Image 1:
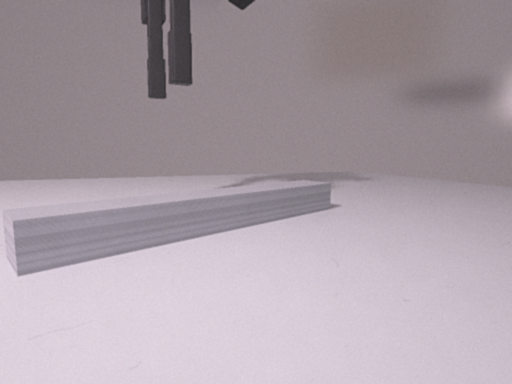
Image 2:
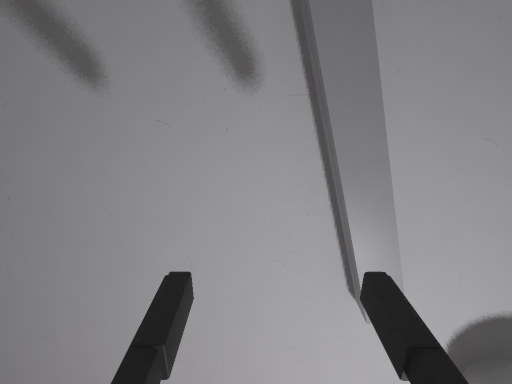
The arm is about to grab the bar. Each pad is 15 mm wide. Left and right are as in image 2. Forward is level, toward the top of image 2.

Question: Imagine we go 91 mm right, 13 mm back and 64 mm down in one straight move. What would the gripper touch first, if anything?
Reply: Nothing
